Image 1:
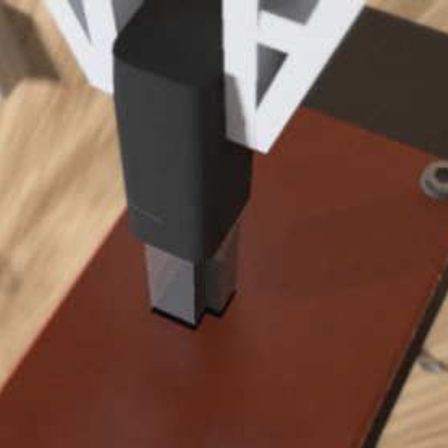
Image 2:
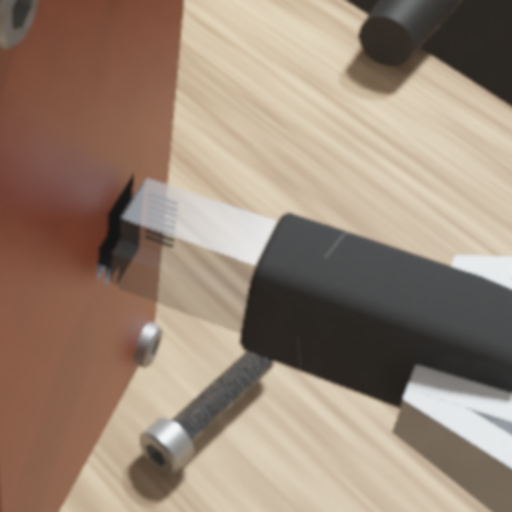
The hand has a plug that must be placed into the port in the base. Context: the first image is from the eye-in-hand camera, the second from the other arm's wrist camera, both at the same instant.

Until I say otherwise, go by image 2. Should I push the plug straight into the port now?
Yes. It's lined up and straight, so slide it straight in.
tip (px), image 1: (192, 283)
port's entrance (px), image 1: (192, 289)
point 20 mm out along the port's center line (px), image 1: (190, 192)
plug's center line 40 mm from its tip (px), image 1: (186, 40)
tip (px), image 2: (130, 233)
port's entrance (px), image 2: (119, 229)
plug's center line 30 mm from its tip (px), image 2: (401, 329)
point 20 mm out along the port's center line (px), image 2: (293, 291)
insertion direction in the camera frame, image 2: [-0.88, -0.32, 0.34]
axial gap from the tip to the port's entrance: 1.4 mm
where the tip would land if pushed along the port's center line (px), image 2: (119, 229)
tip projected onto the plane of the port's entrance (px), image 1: (192, 289)
